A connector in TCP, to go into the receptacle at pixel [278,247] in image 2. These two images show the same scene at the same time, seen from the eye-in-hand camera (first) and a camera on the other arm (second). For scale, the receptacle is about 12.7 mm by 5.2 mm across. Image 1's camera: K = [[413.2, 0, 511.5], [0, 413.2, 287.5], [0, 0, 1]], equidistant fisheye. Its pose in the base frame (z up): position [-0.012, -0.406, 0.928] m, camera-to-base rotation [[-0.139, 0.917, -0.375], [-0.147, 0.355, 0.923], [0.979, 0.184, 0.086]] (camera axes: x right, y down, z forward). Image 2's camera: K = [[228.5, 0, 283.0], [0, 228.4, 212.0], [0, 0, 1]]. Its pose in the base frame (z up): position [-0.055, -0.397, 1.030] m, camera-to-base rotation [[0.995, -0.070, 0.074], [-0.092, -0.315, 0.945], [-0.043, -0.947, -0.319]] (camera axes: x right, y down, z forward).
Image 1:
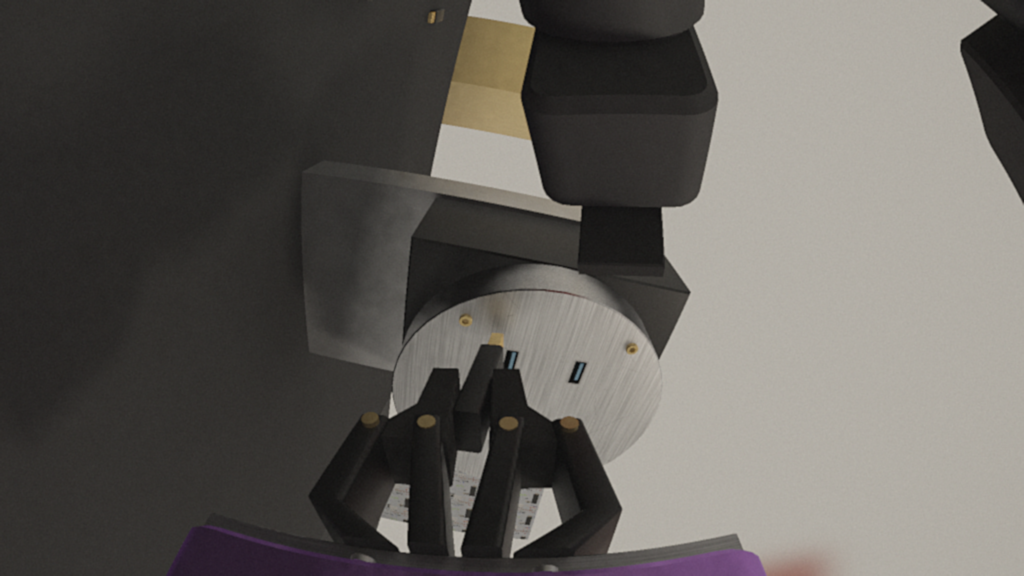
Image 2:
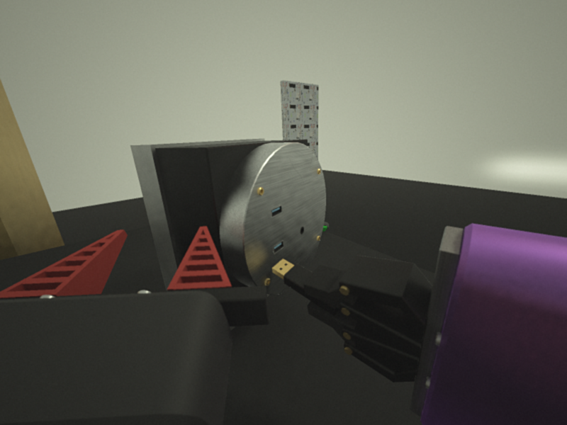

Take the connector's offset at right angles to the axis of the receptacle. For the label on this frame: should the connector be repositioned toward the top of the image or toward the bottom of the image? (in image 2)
Top

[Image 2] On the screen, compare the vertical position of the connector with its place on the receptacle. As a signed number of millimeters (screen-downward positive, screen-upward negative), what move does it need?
-13 mm

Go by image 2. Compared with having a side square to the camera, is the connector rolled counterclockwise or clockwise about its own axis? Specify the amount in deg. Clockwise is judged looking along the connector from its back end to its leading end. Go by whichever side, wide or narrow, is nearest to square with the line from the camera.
Unclear from this view: somewhere between 56° clockwise and 28° clockwise. I'd look again from closer, or from another side.

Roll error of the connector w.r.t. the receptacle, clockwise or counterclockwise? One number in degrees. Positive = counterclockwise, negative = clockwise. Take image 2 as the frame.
12

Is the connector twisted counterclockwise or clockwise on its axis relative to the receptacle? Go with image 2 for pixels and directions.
counterclockwise

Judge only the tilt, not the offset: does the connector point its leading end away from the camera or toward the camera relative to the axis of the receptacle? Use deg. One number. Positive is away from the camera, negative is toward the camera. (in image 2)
1

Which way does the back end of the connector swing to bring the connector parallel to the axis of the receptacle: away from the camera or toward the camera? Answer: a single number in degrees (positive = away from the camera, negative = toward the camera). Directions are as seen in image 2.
1

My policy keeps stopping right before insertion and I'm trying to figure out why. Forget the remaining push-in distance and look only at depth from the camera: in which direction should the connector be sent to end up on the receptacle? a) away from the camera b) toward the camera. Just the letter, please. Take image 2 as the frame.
a

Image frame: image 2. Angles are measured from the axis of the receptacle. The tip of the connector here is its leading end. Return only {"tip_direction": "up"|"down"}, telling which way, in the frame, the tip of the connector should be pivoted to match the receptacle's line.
{"tip_direction": "down"}

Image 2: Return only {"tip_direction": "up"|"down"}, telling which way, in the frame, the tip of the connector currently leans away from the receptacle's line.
{"tip_direction": "up"}
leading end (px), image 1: [497, 346]
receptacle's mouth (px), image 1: [509, 362]
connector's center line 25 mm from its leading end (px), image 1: [485, 381]
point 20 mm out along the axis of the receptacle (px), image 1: [508, 395]
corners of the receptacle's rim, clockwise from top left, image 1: [506, 349], [519, 351], [512, 374], [501, 372]
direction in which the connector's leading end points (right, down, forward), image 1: [0.14, -0.35, 0.93]
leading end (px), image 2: [277, 265]
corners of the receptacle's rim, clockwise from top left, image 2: [273, 247], [283, 240], [283, 246], [274, 253]
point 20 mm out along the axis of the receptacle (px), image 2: [301, 253]
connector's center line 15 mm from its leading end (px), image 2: [293, 275]
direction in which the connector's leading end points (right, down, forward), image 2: [-0.75, -0.32, 0.57]
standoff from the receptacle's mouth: 8 mm
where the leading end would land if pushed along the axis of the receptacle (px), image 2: [269, 262]
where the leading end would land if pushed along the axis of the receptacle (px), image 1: [498, 335]

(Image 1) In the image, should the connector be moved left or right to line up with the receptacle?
Right

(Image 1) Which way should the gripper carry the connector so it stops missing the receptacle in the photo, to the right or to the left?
It should carry it to the right.
